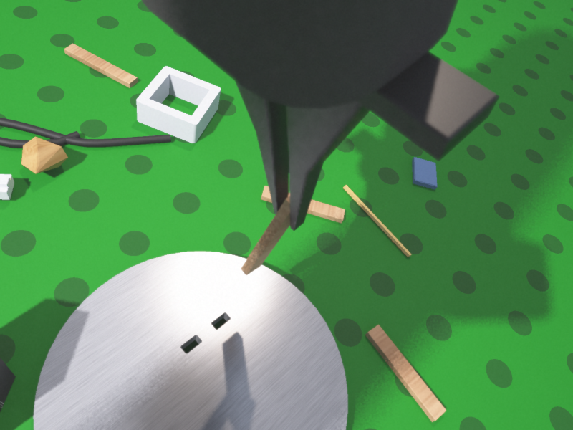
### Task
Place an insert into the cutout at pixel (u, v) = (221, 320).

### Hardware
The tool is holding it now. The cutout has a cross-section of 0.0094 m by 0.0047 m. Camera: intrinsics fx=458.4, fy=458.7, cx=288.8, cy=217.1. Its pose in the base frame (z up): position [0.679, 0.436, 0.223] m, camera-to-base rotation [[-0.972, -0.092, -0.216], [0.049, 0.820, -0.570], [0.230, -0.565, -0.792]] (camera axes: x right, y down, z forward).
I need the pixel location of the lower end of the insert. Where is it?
[250, 267]

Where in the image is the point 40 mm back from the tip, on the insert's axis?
[284, 218]

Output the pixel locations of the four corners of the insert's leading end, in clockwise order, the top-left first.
[240, 268], [254, 259], [260, 266], [246, 276]

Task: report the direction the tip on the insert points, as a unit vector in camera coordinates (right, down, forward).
[-0.37, 0.54, 0.76]

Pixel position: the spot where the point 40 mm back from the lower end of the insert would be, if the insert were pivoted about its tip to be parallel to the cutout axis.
[268, 214]

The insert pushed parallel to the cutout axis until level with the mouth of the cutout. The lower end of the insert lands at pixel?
[238, 302]

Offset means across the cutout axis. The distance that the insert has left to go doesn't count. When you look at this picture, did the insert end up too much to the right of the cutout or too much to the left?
right

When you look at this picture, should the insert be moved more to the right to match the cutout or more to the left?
left

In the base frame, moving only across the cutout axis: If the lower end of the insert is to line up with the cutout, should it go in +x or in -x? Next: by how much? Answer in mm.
+x, 8.4 mm

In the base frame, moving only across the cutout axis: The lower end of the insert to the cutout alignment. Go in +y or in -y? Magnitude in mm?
+y, 10.2 mm

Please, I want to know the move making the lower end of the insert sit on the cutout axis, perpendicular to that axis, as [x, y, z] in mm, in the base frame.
[8.4, 10.2, 0.0]

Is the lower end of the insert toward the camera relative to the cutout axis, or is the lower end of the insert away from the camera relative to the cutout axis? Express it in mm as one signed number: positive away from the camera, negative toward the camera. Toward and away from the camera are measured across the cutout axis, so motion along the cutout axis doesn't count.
+12.0

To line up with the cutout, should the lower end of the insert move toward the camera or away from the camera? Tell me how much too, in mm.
toward, 12.0 mm

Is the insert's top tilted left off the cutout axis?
no

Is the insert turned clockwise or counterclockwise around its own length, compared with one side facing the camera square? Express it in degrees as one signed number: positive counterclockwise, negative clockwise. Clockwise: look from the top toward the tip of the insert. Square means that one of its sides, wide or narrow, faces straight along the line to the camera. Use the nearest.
-19

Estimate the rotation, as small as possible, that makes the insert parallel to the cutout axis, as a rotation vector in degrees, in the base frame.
[1, 9, 0]

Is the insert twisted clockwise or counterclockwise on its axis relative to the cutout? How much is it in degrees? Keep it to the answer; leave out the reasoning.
clockwise, 1 degree
